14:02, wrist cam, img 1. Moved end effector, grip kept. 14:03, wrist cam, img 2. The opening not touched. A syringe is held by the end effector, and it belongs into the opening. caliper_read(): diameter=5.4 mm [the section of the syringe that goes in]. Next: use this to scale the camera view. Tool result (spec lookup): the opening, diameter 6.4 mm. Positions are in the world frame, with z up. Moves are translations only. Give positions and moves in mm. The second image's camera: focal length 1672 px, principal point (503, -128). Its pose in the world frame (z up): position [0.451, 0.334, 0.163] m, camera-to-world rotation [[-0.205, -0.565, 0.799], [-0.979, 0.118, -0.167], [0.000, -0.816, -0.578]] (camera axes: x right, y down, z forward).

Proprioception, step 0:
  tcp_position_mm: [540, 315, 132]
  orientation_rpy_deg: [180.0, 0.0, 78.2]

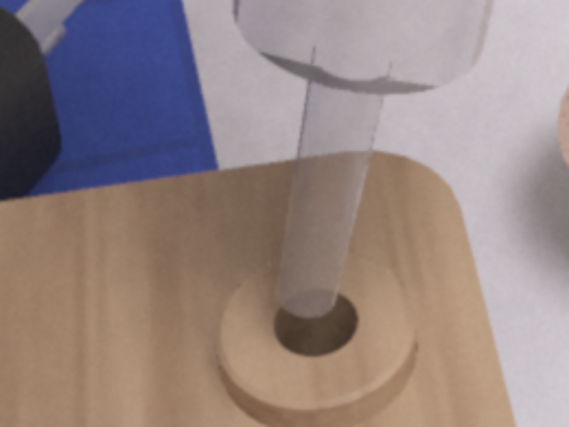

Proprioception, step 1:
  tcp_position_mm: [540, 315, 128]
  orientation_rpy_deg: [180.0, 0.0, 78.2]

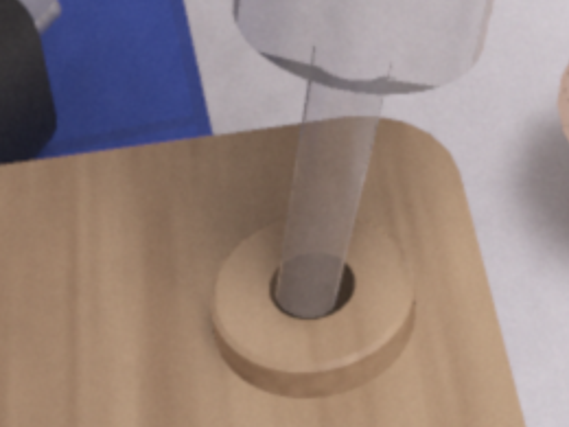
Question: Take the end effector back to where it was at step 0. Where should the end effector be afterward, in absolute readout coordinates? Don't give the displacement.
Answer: [540, 315, 132]

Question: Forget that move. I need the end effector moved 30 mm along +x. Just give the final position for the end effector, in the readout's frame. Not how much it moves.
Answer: [570, 315, 128]

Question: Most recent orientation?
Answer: [180.0, 0.0, 78.2]
